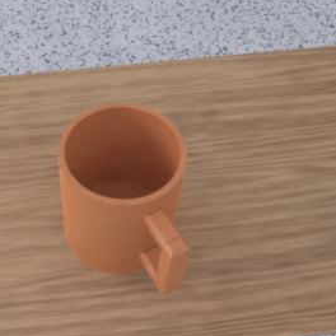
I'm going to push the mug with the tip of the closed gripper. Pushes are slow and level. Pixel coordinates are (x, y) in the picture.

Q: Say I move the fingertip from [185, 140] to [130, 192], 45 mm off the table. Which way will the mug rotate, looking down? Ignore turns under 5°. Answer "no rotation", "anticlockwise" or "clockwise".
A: no rotation
